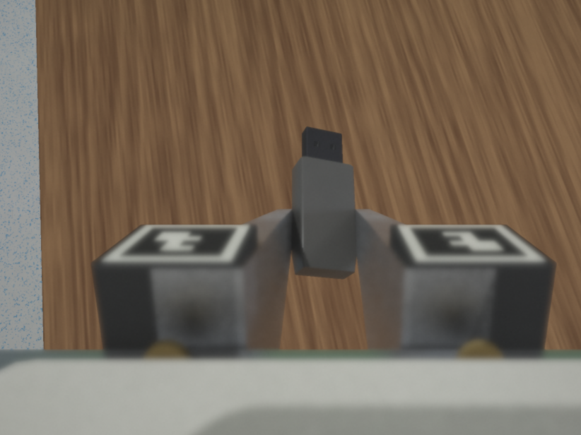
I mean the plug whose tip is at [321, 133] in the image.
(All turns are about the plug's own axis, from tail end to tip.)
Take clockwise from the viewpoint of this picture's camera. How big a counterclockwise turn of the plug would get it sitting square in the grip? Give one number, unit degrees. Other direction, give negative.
22
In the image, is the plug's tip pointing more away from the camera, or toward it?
Away
